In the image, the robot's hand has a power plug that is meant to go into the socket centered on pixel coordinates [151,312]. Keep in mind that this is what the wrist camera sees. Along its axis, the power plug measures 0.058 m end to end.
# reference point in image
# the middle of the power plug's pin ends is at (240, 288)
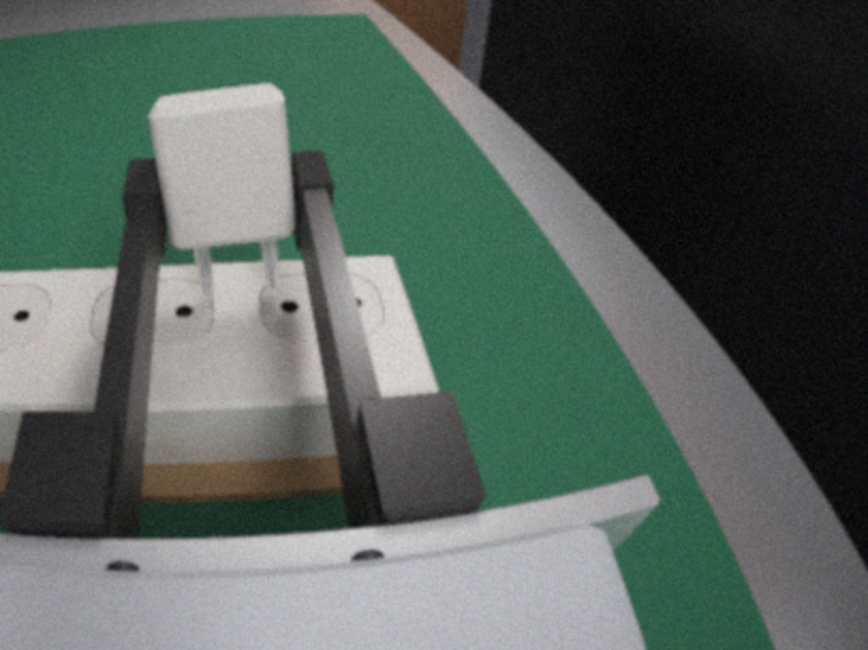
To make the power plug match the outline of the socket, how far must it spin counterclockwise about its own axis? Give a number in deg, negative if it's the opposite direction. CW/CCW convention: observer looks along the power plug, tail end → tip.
0
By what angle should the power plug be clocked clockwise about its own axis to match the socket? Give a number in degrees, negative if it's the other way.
0
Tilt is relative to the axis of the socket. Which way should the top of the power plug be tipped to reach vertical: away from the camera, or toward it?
toward
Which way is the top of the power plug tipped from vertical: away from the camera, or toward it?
away
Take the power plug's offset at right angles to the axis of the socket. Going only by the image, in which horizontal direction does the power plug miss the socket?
Rightward
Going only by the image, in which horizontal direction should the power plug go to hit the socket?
Leftward
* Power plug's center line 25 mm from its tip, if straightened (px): (238, 219)
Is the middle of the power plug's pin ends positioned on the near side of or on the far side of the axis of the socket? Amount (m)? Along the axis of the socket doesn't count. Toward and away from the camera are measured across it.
0.0034 m to the far side
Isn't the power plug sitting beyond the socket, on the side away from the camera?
Yes
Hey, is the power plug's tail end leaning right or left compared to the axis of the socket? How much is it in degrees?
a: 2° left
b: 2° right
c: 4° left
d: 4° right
c
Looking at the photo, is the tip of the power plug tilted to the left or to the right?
To the right.
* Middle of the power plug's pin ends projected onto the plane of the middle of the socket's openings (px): (240, 295)
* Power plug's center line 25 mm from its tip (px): (230, 210)
